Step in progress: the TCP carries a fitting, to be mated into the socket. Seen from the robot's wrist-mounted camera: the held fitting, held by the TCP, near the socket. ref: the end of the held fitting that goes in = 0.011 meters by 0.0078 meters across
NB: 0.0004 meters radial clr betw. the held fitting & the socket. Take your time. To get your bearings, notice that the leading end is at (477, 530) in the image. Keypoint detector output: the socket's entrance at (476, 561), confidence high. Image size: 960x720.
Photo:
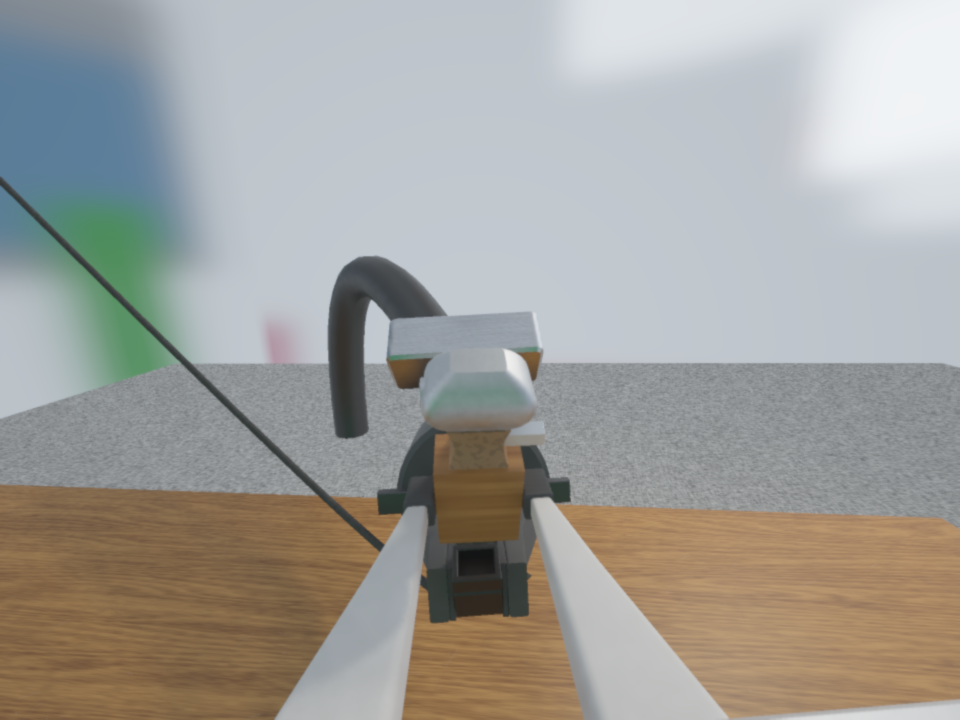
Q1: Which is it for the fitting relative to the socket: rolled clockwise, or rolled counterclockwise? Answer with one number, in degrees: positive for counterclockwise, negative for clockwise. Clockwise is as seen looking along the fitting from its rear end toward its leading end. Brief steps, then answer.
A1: Across its leading end, its midline runs from (461, 531) to (493, 530)
Matched to the socket, that would run from (461, 531) to (493, 530)
So it's rolled about 0°
Answer: 0

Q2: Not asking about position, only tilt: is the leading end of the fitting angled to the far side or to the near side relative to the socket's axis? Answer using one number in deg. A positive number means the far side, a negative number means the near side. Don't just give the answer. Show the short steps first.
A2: Leading end at (477, 530)
50 mm back along its center line: (477, 414)
If it were straight, that would be at (470, 411)
The difference has a component of 3.1 px to the near side
At about 2.49 px/mm, that's 3.1 / 2.49 = 1.2 mm
Its rear end leans asin(1.2 / 50) = 1° that way, so its leading end points to the far side
Answer: +1

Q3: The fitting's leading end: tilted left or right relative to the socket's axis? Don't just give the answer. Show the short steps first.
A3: Leading end at (477, 530)
50 mm back along its center line: (477, 414)
If it were straight, that would be at (470, 411)
The difference has a component of 7.7 px right
At about 3.87 px/mm, that's 7.7 / 3.87 = 2.0 mm
Its rear end leans asin(2.0 / 50) = 2° that way, so its leading end points left
Answer: left

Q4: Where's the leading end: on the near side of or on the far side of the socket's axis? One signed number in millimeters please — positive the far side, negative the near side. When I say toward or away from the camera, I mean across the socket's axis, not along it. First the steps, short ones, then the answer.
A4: Leading end at (477, 530), socket at (476, 561)
Gap along the axis ≈ 9.0 mm
Pushed straight in, it lands at (478, 547)
Its miss has a component of 13.4 px to the far side
Scale that way ≈ 2.83 px/mm
Offset = 13.4 / 2.83 = 4.7 mm
Answer: +4.7

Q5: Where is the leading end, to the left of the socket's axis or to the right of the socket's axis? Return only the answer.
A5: right

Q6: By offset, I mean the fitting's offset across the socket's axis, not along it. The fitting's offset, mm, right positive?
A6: 1.2 mm
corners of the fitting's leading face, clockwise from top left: (461, 521), (492, 520), (494, 540), (461, 542)
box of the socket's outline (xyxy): [457, 547, 495, 575]
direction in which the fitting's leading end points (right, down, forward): [0.00, 0.83, 0.55]
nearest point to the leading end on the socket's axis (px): (474, 544)
